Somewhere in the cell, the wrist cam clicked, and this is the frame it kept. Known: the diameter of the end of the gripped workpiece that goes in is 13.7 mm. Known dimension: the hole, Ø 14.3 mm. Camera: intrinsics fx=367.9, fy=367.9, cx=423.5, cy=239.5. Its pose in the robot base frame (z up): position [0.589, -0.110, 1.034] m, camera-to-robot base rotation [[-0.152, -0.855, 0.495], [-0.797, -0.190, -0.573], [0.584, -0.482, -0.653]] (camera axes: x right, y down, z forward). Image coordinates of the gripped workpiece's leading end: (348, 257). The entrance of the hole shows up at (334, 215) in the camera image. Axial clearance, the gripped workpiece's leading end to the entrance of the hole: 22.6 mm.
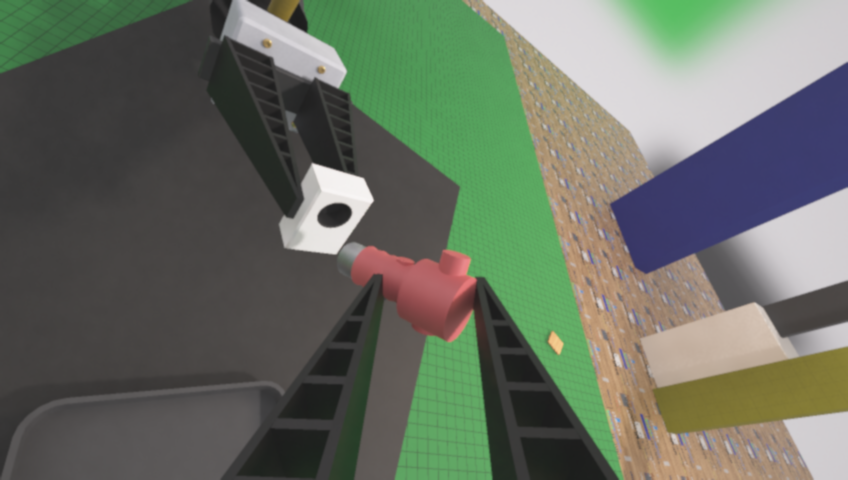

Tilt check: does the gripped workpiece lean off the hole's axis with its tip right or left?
Left

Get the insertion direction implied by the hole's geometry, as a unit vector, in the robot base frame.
[0.96, 0.12, -0.24]

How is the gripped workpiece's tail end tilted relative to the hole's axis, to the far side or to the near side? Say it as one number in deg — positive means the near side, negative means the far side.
+11

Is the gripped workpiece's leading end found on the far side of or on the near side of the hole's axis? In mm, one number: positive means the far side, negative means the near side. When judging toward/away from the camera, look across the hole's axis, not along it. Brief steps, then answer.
Tip at (348, 257), hole at (334, 215)
Gap along the axis ≈ 22.6 mm
Pushed straight in, it lands at (334, 219)
Its miss has a component of 3.0 px to the far side
Scale that way ≈ 1.57 px/mm
Offset = 3.0 / 1.57 = 1.9 mm
Answer: +1.9

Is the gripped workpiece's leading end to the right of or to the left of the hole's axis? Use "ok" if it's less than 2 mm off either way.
ok

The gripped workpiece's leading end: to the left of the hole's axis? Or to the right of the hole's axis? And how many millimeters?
Left, 0.6 mm
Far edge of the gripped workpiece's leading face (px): (353, 267)
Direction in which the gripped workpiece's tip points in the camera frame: [-0.82, -0.31, 0.47]
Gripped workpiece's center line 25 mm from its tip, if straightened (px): (367, 309)
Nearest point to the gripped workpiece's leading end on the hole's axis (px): (349, 254)
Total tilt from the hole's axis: 36 degrees
